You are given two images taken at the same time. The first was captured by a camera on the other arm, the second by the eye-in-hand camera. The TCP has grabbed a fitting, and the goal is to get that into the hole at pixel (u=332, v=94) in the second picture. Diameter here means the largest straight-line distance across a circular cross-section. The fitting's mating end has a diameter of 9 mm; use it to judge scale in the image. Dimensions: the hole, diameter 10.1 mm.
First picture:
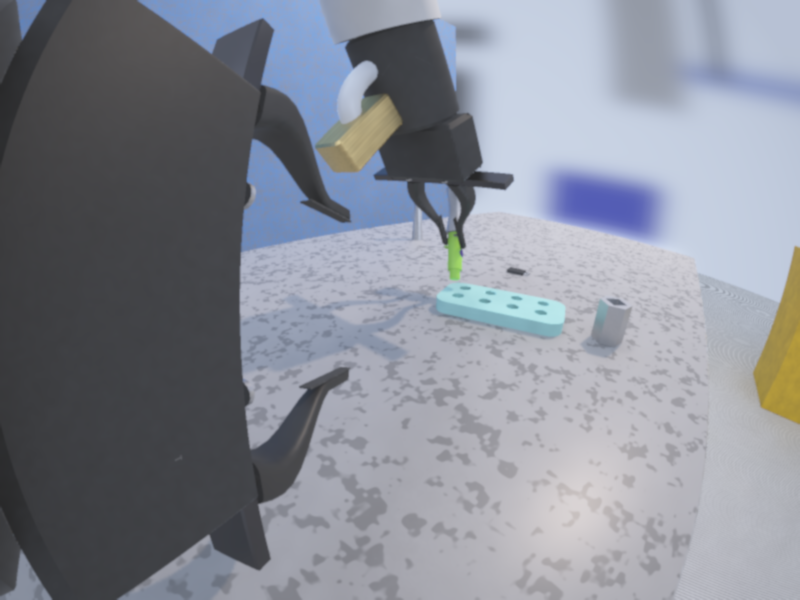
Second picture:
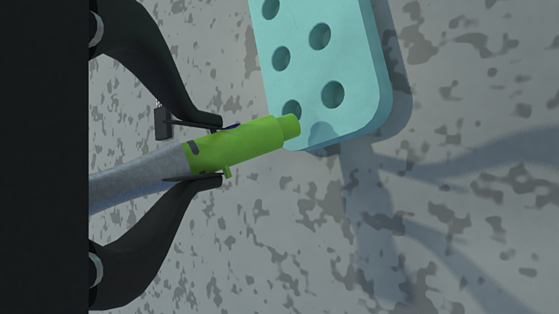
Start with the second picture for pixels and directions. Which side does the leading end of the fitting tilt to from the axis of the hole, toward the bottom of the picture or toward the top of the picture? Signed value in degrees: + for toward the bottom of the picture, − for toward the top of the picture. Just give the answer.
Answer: -24

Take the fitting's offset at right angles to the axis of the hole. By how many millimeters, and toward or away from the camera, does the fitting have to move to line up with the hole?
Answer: 8.0 mm toward the camera.

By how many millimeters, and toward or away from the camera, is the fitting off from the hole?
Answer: 8.0 mm away from the camera.

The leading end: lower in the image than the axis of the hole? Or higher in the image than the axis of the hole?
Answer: lower

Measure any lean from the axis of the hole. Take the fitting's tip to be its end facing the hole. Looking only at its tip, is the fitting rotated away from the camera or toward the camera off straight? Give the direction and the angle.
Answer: Toward the camera, 22°

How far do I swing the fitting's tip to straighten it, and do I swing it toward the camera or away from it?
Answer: 22°, away from the camera

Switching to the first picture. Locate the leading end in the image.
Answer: (454, 279)

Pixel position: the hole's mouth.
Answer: (457, 295)

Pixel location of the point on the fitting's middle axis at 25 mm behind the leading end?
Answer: (455, 251)

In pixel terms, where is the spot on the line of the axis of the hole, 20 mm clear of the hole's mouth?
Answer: (459, 272)

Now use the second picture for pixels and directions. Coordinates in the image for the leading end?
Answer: (294, 124)

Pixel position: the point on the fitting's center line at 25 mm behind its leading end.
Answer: (232, 146)

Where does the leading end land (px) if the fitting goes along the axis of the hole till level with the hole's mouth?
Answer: (309, 126)

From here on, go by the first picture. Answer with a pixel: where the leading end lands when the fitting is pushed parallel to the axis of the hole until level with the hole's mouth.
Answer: (453, 288)

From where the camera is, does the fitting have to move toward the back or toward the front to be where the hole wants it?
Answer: front

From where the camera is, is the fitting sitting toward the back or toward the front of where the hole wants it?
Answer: back
